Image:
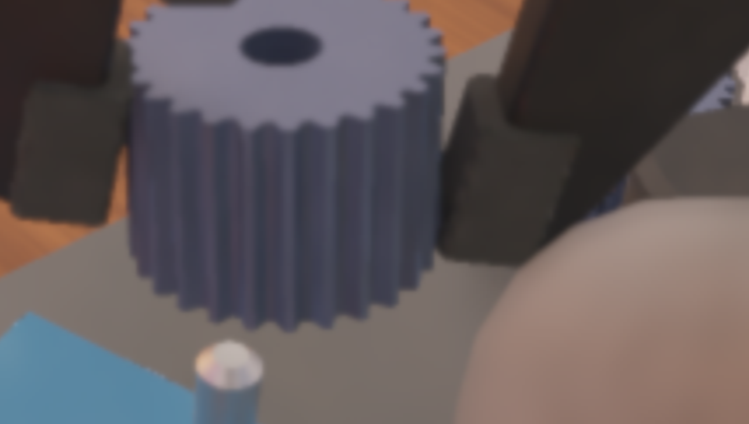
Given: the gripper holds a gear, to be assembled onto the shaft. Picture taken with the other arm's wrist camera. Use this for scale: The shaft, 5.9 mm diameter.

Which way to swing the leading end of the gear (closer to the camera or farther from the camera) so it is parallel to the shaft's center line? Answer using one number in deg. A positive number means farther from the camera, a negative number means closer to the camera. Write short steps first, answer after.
If it were straight, the gear would be seen about 49° from end-on
It's seen about 56° from end-on
Its tail end leans 56 - 49 = 7° farther from the camera, so its leading end points closer to the camera
=> 7

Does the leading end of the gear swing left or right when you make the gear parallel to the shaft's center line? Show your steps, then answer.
Leading end at (281, 241)
10 mm back along its center line: (281, 141)
If it were straight, that would be at (291, 149)
The difference has a component of 10.5 px left
At about 12.11 px/mm, that's 10.5 / 12.11 = 0.9 mm
Its tail end leans asin(0.9 / 10) = 5° that way, so its leading end points right
=> left

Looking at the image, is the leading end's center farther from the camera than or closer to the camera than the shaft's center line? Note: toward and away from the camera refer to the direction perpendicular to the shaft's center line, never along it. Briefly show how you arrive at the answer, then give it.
Leading end at (281, 241), shaft at (230, 355)
Gap along the axis ≈ 13.4 mm
Pushed straight on, it lands at (269, 353)
Its miss has a component of 5.5 px farther from the camera
Scale that way ≈ 7.71 px/mm
Offset = 5.5 / 7.71 = 0.7 mm
=> farther

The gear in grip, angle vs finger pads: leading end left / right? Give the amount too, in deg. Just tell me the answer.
11° right

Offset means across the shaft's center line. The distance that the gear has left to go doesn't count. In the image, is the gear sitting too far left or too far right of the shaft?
Right
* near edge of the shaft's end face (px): (229, 367)
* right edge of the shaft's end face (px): (249, 357)
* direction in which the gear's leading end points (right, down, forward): [0.07, 0.85, 0.52]
